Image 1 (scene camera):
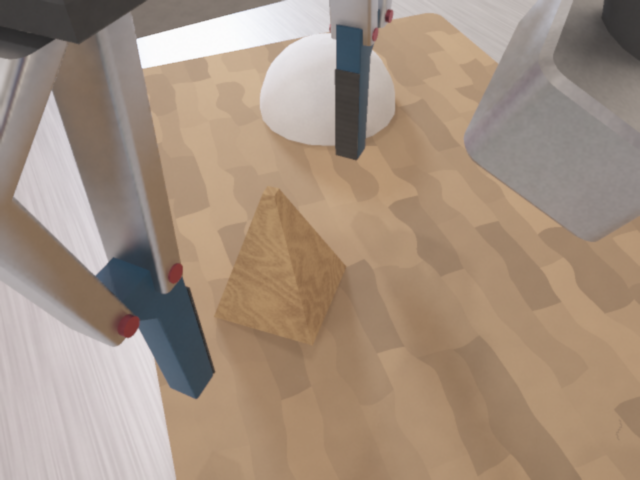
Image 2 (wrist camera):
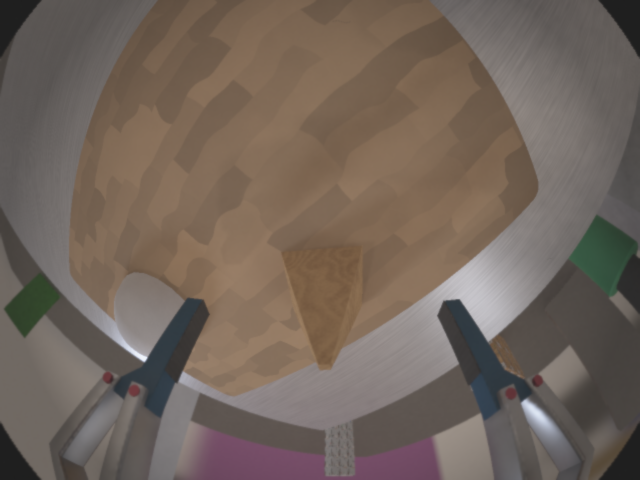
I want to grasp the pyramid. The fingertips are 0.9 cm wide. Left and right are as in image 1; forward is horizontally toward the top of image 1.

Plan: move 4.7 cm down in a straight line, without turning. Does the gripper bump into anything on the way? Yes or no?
Yes
